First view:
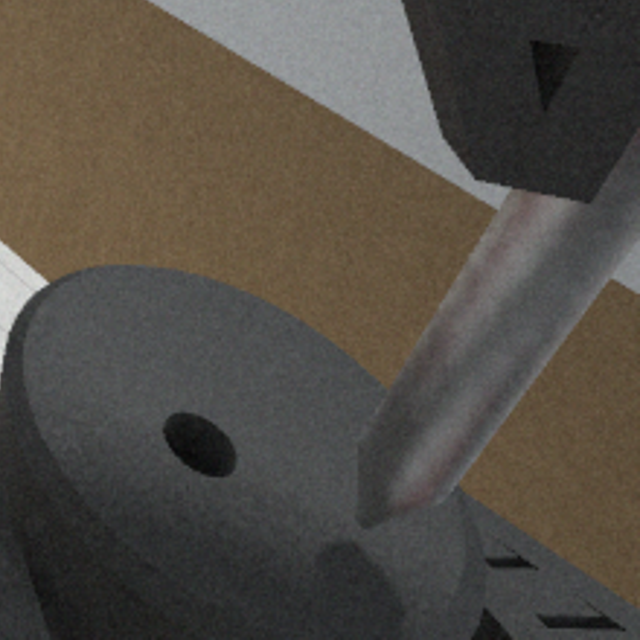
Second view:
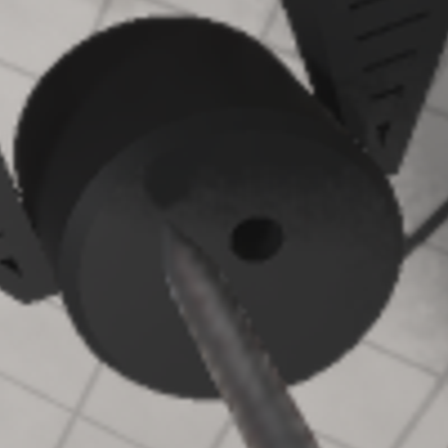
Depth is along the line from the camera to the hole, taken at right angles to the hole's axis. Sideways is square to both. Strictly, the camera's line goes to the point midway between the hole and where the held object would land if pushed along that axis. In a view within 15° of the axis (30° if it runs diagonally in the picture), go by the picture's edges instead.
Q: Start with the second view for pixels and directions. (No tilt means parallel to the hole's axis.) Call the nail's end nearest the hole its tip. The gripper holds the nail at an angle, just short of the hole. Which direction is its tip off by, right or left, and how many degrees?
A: Right, 2 degrees
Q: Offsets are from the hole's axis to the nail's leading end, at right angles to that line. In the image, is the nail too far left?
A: Yes
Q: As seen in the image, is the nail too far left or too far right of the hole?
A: Too far left
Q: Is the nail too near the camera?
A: Yes
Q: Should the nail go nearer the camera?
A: No
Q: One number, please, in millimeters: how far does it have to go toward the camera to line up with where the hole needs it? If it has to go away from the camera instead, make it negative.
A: -7.5 mm
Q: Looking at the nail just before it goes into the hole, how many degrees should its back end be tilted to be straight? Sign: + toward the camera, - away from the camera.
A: -2°
